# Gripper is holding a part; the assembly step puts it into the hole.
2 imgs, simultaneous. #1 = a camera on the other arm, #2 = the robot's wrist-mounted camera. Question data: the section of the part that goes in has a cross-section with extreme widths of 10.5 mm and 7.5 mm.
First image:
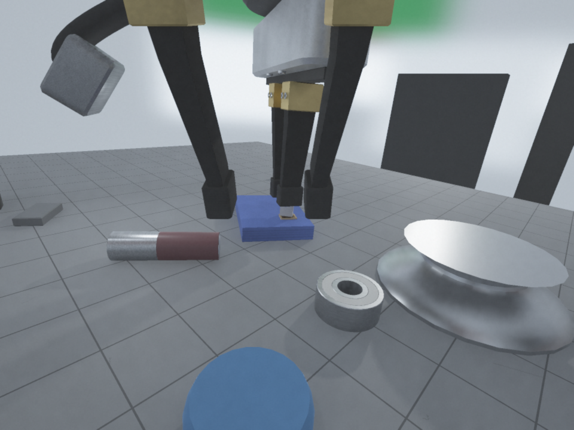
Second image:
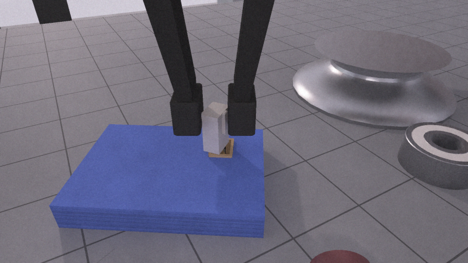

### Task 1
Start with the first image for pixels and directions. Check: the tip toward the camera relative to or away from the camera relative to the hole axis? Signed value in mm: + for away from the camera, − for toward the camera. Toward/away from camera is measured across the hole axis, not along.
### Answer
+2.0
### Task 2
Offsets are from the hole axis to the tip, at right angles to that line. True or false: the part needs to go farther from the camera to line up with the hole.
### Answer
False
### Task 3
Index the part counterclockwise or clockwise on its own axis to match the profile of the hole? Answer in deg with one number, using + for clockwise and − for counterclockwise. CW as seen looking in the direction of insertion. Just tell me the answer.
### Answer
-19
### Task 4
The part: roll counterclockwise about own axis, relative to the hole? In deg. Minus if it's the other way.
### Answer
-19
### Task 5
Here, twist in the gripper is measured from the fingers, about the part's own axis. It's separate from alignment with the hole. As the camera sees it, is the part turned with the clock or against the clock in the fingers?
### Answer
with
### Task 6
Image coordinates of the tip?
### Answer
(286, 214)
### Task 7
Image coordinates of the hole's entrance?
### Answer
(287, 216)
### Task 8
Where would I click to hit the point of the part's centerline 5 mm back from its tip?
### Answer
(286, 209)
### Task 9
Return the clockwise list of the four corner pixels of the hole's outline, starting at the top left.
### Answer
(280, 214), (293, 214), (295, 217), (282, 217)
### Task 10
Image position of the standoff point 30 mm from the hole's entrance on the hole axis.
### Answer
(290, 180)
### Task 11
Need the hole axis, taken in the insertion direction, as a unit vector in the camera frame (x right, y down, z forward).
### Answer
[-0.07, 0.93, 0.36]
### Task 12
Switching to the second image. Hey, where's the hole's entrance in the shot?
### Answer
(221, 146)
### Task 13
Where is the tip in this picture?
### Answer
(216, 146)
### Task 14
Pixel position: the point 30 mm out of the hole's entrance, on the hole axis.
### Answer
(219, 85)
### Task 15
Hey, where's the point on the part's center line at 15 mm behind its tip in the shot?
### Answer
(215, 117)
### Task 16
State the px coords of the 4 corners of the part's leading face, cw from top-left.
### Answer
(214, 138), (228, 142), (219, 155), (203, 151)
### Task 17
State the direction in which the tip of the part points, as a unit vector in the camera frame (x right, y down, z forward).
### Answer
[0.00, 0.84, 0.55]
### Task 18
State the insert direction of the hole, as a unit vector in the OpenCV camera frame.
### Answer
[0.00, 0.84, 0.55]
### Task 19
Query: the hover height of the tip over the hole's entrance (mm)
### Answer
0.2 mm
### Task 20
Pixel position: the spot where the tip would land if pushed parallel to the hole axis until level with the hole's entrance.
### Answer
(216, 147)
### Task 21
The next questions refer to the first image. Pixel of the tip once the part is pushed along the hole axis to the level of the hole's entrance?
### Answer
(286, 215)
